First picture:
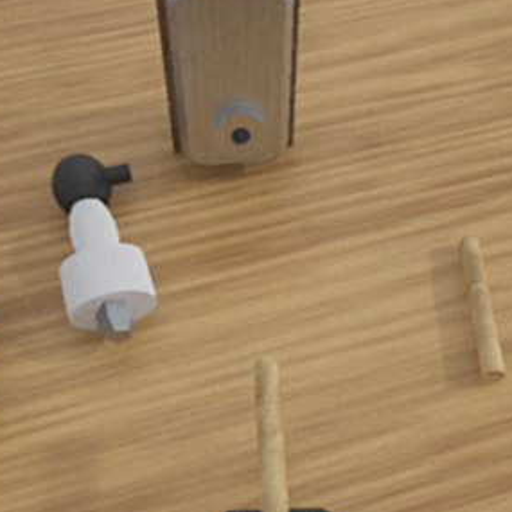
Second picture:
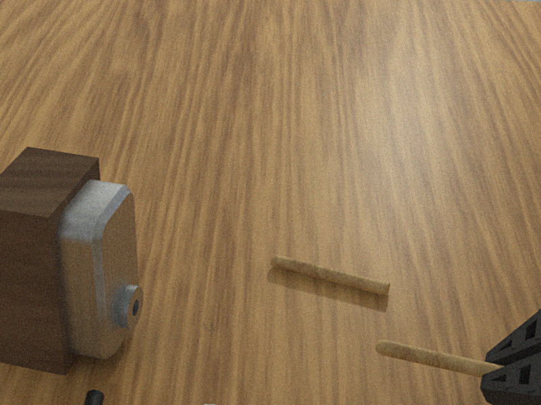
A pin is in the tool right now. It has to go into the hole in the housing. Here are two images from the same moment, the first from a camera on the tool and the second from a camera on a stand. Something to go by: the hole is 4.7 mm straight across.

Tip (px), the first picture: (264, 357)
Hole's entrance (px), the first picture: (240, 136)
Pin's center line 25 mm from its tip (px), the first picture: (273, 488)
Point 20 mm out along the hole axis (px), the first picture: (246, 192)
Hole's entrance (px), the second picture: (135, 307)
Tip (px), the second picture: (375, 345)
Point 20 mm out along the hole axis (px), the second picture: (204, 320)
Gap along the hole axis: 67 mm
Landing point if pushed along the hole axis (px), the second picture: (135, 300)
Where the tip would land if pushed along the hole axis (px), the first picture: (240, 126)

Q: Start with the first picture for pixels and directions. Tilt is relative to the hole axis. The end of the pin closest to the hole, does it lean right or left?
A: It leans right.

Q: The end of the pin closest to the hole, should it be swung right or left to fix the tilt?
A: It should be swung left.

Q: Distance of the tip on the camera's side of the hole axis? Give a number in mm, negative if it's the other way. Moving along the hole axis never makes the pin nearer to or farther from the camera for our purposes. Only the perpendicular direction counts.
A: +3

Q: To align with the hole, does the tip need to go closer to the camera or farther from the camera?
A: Farther
